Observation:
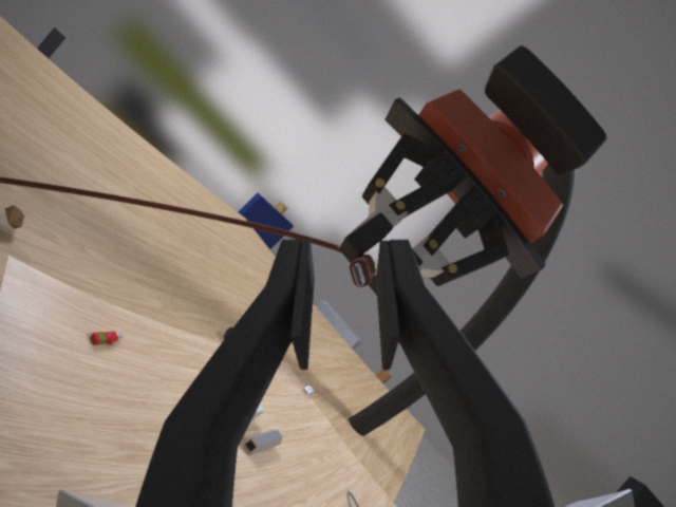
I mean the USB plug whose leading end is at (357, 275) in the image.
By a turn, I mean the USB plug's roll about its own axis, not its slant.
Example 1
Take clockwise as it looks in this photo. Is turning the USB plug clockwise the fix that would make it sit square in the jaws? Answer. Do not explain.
no

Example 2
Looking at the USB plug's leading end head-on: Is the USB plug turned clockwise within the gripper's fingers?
yes

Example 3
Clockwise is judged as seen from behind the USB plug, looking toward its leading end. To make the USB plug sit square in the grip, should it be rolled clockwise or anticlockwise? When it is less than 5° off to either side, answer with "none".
clockwise

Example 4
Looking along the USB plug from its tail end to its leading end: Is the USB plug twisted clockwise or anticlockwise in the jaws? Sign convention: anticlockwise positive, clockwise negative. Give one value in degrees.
24
